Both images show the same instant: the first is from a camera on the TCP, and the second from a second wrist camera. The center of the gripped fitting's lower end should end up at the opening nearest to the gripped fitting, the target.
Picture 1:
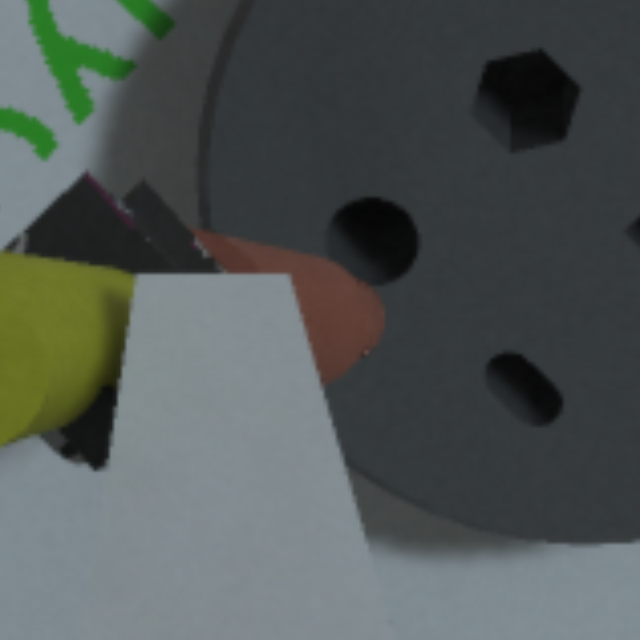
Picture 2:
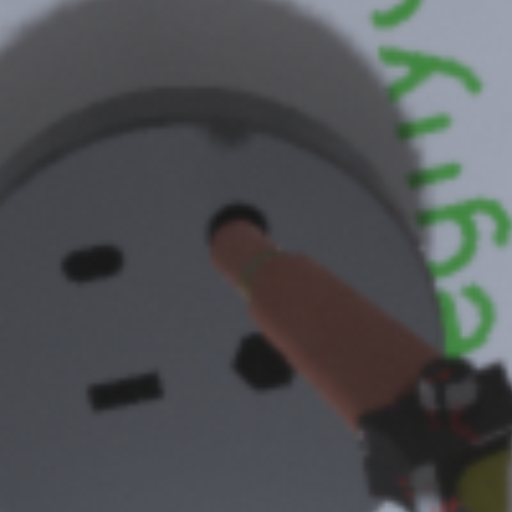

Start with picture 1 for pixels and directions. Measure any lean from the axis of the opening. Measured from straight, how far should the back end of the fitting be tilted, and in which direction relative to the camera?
17°, away from the camera
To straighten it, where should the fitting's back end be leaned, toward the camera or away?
It should be leaned away from the camera.
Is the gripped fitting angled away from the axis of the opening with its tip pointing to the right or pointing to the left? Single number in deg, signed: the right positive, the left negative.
11
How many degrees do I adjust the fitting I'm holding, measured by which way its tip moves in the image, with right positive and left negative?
-11°
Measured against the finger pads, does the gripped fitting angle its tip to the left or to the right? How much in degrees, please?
11° right
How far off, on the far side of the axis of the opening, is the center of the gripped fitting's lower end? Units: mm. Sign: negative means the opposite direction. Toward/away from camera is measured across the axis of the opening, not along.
2.1
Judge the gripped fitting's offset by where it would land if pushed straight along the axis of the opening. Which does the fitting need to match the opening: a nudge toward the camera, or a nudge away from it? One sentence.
It needs a nudge toward the camera.
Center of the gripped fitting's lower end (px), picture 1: (343, 318)
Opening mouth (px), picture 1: (372, 242)
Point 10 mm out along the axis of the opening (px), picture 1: (363, 285)
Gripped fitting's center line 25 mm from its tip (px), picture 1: (264, 324)
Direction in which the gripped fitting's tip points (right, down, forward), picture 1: [0.19, 0.01, 0.98]
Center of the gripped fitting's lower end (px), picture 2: (235, 247)
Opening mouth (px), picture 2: (237, 233)
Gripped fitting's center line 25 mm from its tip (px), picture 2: (335, 337)
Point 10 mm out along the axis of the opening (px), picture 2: (242, 260)
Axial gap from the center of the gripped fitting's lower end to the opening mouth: 12.0 mm
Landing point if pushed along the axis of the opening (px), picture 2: (230, 215)
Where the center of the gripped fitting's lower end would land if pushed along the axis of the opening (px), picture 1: (354, 264)
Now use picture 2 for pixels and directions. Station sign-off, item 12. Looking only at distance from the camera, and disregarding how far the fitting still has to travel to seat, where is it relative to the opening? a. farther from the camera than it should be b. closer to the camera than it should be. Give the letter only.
b
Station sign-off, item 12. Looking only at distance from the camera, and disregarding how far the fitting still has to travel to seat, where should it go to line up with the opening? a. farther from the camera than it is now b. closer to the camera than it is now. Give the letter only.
a
